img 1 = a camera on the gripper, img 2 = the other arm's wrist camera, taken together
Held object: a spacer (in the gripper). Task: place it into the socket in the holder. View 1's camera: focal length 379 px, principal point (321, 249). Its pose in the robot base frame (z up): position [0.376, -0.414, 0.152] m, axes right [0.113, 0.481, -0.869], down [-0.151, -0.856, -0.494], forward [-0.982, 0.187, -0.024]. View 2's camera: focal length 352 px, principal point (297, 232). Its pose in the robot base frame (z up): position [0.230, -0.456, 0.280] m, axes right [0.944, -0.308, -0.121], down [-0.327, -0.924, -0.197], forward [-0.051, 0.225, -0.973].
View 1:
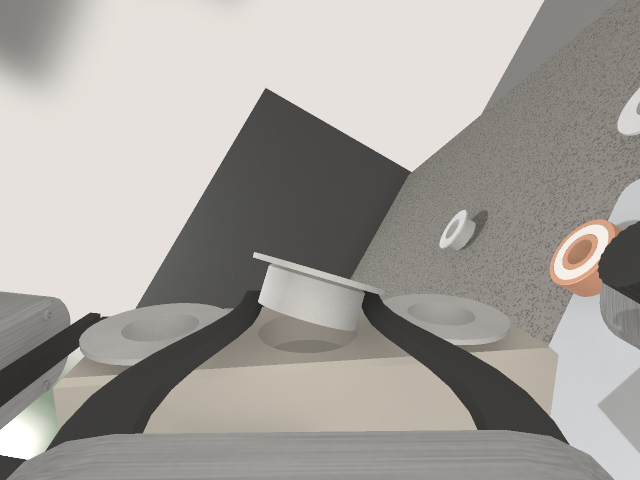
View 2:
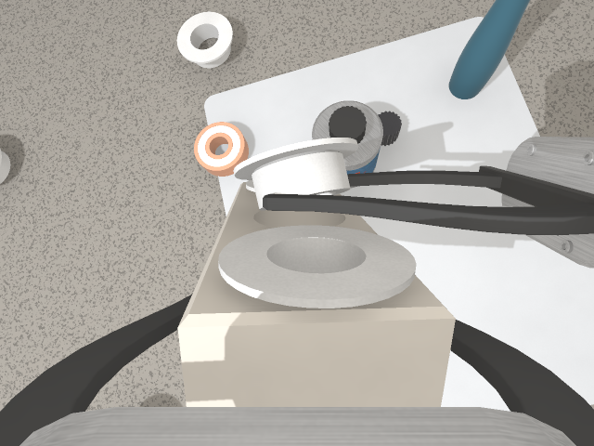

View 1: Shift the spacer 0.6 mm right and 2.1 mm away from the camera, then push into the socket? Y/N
No. Tilt the spacer's tail end 17° left and 14° towards the camera, pivoting on its leading end. Then make that move, and slide it straight in.
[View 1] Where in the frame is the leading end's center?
(306, 314)
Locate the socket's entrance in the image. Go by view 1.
(308, 330)
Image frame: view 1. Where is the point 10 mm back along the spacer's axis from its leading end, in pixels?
(313, 289)
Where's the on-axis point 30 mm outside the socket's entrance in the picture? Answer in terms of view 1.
(308, 255)
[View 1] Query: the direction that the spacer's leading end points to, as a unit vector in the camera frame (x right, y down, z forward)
[-0.28, 0.96, -0.07]
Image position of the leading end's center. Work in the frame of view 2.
(304, 199)
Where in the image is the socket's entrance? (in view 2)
(299, 216)
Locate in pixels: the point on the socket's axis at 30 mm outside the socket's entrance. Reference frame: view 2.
(300, 143)
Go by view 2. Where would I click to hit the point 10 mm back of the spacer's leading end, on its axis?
(299, 176)
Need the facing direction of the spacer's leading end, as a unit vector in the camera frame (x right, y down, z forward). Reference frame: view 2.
[0.22, 0.98, 0.01]
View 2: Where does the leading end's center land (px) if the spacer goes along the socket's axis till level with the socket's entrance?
(304, 216)
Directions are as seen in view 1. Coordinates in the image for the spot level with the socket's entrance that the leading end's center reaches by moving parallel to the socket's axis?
(306, 332)
